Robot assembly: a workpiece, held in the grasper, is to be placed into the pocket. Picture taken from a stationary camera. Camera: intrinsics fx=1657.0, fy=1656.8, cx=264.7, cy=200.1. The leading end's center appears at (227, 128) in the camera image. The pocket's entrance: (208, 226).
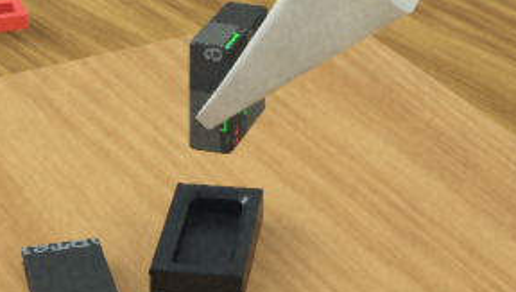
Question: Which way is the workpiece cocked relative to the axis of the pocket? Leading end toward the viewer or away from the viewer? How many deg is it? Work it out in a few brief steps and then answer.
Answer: Leading end at (227, 128)
30 mm back along its center line: (229, 42)
If it were straight, that would be at (228, 45)
The difference has a component of 3.2 px away from the viewer
At about 1.35 px/mm, that's 3.2 / 1.35 = 2.4 mm
Its upper end leans asin(2.4 / 30) = 5° that way, so its leading end points toward the viewer
So: toward, 5°
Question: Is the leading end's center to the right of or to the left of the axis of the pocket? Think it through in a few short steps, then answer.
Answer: Leading end at (227, 128), pocket at (208, 226)
Gap along the axis ≈ 37.5 mm
Pushed straight in, it lands at (227, 225)
Its miss has a component of 19.1 px to the right
Scale that way ≈ 2.96 px/mm
Offset = 19.1 / 2.96 = 6.5 mm
So: right
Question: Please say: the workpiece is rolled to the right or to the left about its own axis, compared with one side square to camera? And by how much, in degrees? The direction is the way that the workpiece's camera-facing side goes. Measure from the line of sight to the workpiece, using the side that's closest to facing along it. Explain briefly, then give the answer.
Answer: Across its leading end, its midline runs from (208, 125) to (247, 131)
Square to the camera, that would run from (207, 127) to (248, 128)
So it's rolled about 17° to the left
So: left, 17°
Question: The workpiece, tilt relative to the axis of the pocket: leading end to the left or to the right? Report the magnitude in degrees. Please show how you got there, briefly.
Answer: Leading end at (227, 128)
30 mm back along its center line: (229, 42)
If it were straight, that would be at (228, 45)
The difference has a component of 1.3 px to the right
At about 3.14 px/mm, that's 1.3 / 3.14 = 0.4 mm
Its upper end leans asin(0.4 / 30) = 1° that way, so its leading end points to the left
So: left, 1°
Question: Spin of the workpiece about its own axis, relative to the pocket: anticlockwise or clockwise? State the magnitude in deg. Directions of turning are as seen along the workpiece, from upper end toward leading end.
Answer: clockwise, 10°
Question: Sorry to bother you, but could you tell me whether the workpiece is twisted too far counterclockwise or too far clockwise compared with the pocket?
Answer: Clockwise
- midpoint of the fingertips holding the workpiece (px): (225, 89)
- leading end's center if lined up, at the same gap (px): (208, 129)
